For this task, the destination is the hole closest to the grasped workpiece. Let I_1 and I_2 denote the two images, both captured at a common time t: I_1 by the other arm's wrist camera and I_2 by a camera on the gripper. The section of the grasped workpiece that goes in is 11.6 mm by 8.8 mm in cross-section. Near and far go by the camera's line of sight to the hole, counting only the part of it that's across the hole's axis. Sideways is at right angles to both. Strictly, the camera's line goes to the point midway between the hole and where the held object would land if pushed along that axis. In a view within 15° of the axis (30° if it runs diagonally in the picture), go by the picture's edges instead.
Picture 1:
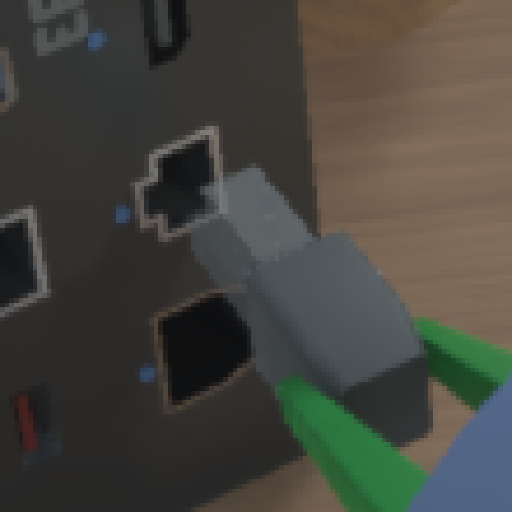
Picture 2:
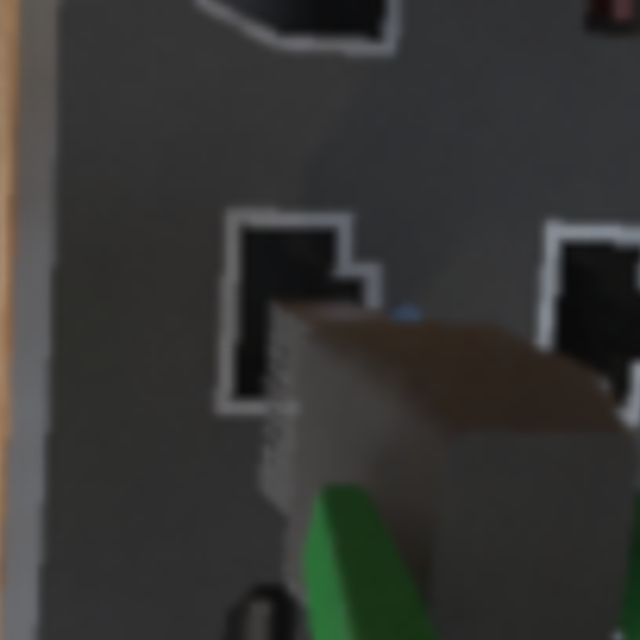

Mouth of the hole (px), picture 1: [188, 184]
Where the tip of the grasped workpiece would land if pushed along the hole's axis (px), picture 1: [189, 160]
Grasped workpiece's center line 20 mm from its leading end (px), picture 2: [428, 482]
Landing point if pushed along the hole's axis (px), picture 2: [274, 363]

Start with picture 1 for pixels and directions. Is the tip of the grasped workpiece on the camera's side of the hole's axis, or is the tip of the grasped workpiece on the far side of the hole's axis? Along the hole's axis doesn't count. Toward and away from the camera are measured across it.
Camera's side

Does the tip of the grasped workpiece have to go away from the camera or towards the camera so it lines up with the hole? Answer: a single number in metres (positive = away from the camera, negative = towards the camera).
0.0029
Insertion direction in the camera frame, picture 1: [-0.47, -0.49, 0.73]

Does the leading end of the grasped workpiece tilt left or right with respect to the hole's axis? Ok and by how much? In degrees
1.1° right
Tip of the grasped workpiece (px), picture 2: [316, 396]

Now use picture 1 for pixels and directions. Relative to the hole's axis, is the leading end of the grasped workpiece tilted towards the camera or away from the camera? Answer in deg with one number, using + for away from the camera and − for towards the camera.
0.6
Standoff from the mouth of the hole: 0.0102 m
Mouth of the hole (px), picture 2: [285, 314]
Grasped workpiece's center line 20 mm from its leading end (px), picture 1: [321, 327]
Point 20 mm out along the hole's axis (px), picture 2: [376, 377]

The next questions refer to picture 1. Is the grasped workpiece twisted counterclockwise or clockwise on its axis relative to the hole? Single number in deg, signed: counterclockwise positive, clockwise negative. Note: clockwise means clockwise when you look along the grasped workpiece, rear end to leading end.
0.0
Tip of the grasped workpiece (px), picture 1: [232, 213]
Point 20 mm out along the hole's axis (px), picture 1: [275, 291]
